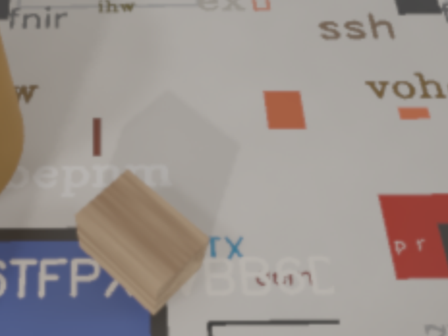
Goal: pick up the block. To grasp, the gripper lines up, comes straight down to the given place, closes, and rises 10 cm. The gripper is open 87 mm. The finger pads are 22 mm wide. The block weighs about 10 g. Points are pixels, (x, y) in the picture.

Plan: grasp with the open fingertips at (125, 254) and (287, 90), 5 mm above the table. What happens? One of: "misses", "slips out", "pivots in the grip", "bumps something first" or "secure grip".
bumps something first
